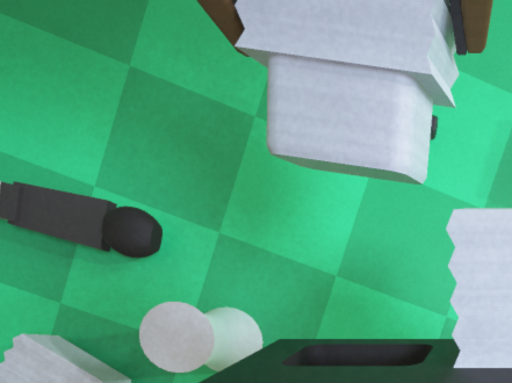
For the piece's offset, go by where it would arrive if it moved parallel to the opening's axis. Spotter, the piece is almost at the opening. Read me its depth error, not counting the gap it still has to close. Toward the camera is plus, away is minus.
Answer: -6 mm
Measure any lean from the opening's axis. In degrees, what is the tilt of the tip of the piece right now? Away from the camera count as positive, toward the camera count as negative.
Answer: -3.3°
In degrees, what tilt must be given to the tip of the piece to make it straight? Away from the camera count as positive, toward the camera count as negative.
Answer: +3.3°
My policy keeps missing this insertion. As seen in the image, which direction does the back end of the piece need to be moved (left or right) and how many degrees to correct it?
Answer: Left, 9.5 degrees
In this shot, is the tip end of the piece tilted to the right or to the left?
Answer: It's tilted to the left.
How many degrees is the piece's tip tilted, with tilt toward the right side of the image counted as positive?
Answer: -9.5°
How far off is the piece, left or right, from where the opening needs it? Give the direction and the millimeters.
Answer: 1 mm right
